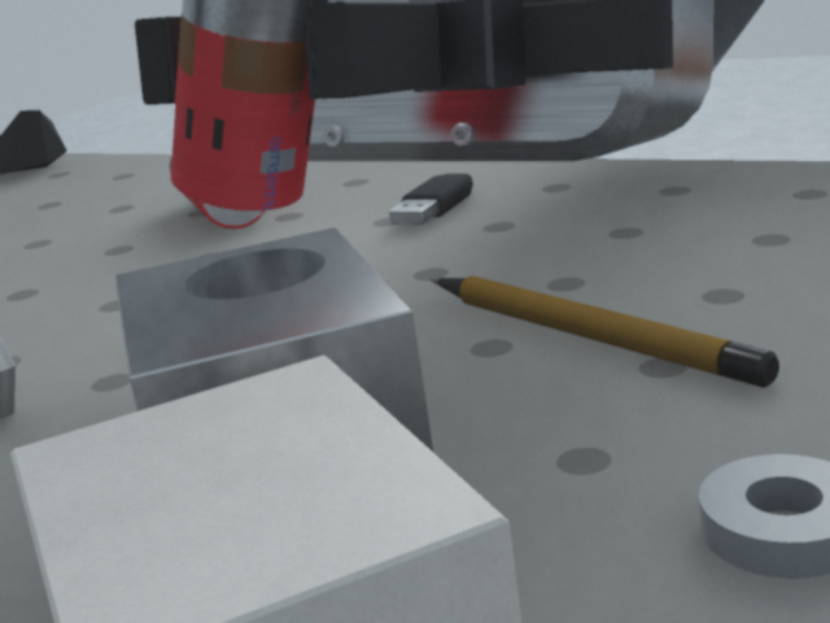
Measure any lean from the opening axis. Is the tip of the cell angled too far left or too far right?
Too far left

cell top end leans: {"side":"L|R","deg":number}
{"side":"R","deg":16}

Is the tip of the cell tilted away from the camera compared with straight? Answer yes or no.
yes

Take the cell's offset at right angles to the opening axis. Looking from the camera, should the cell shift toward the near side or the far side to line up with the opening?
Near side
